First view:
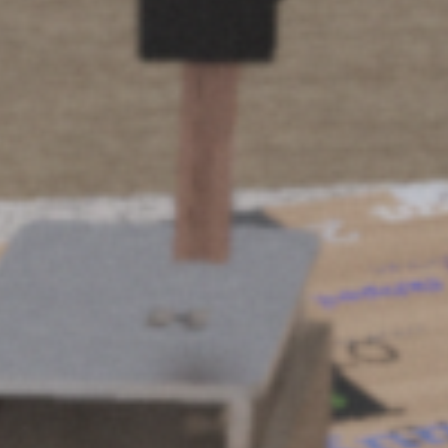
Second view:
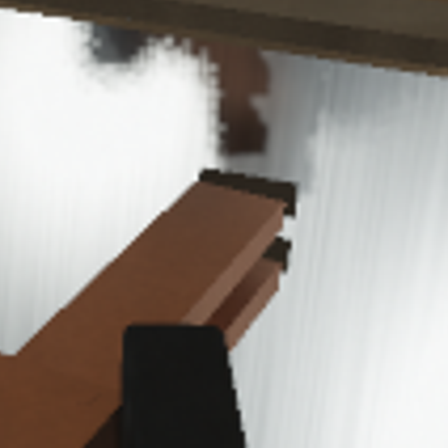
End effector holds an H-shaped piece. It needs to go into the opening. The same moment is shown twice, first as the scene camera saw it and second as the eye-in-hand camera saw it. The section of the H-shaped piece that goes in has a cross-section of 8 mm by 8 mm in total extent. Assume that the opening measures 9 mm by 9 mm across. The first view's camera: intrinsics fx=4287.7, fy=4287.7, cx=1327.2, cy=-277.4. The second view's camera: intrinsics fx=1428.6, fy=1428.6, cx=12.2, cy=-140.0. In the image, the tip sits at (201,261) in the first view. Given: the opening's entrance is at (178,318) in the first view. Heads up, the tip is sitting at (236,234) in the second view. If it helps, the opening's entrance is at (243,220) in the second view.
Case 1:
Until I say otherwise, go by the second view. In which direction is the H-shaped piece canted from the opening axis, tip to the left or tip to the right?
Right
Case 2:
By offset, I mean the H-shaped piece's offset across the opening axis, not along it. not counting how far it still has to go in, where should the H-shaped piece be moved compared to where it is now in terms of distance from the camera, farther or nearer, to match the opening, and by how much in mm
farther, 3 mm
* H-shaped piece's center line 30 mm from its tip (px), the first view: (210,68)
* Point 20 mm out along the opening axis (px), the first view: (181,195)
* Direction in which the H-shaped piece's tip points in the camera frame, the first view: [-0.03, 1.00, -0.07]
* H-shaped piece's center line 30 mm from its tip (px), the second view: (77,412)
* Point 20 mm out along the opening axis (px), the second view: (221,332)
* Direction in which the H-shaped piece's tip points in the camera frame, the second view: [0.49, -0.18, 0.85]
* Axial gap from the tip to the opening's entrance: 9 mm
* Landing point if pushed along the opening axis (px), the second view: (246,187)
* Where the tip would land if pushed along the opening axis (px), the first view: (199,319)
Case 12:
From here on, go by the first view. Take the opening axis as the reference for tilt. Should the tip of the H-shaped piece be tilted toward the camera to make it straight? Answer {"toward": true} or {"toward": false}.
{"toward": false}
